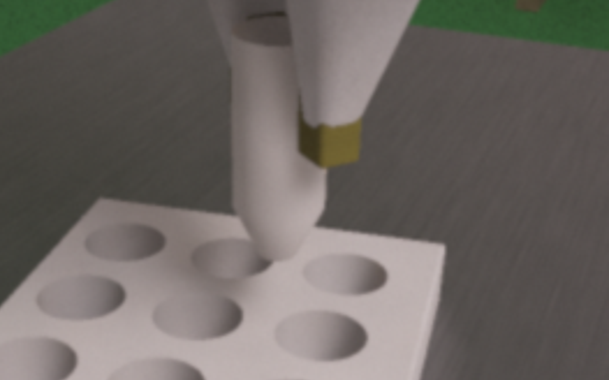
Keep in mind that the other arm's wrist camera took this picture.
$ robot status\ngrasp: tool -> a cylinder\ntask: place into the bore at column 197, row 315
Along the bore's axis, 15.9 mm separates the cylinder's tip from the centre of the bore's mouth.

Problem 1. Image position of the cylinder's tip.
x=277, y=252
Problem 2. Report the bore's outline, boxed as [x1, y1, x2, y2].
[152, 292, 243, 340]
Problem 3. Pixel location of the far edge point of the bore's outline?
x=199, y=292
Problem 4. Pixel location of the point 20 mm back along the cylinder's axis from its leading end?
x=279, y=161
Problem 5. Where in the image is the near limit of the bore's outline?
x=196, y=340
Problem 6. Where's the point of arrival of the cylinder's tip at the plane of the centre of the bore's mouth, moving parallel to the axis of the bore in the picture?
x=275, y=318
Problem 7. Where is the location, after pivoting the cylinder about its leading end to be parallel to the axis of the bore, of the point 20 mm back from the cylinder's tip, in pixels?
x=280, y=161
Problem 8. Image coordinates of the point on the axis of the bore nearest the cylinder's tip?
x=197, y=249
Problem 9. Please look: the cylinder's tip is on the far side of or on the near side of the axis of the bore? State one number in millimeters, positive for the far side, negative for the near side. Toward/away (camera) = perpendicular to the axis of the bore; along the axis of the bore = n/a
-0.9
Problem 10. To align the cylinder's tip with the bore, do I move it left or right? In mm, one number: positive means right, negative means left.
-16.4
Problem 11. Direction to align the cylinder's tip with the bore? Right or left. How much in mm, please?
16.4 mm left
